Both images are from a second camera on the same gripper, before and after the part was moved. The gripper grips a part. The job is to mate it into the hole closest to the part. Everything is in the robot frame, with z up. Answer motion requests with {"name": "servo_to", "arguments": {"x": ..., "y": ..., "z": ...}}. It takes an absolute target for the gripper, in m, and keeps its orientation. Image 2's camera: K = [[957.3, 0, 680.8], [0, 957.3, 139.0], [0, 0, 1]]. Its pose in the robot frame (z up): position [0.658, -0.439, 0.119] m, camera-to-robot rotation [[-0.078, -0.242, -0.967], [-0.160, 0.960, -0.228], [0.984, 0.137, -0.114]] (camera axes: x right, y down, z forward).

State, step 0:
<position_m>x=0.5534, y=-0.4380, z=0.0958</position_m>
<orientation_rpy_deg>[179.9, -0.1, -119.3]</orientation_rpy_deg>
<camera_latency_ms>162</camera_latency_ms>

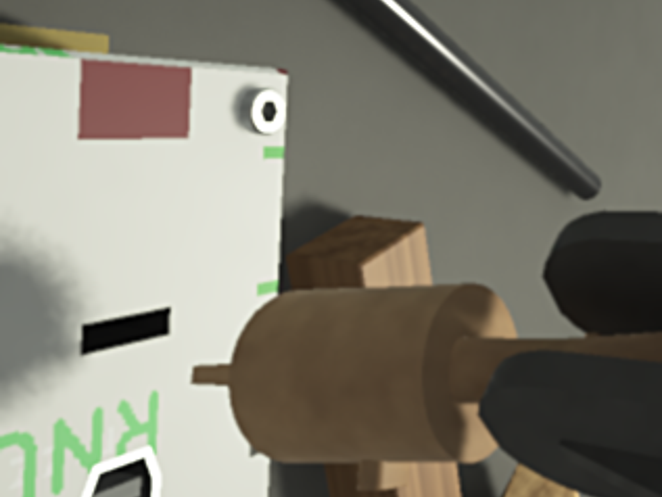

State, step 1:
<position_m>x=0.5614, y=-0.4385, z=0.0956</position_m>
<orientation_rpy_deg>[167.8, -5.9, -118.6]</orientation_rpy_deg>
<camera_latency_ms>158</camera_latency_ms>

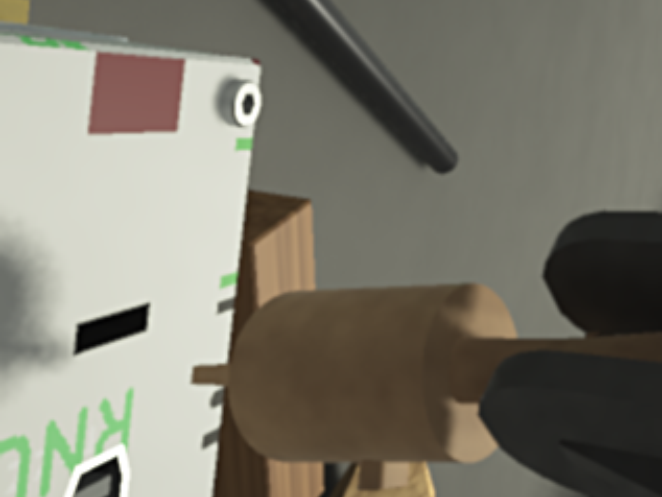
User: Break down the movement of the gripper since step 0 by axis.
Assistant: x=0.0080, y=-0.0005, z=-0.0002

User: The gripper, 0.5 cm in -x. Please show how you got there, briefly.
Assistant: Now at x=0.5614, y=-0.4385, z=0.0956
Move by x=-0.0050, y=0.0000, z=0.0000
x: 0.5614 - 0.0050 = 0.5564
y: -0.4385 + 0.0000 = -0.4385
z: 0.0956 + 0.0000 = 0.0956
Answer: {"name": "servo_to", "arguments": {"x": 0.5564, "y": -0.4385, "z": 0.0956}}
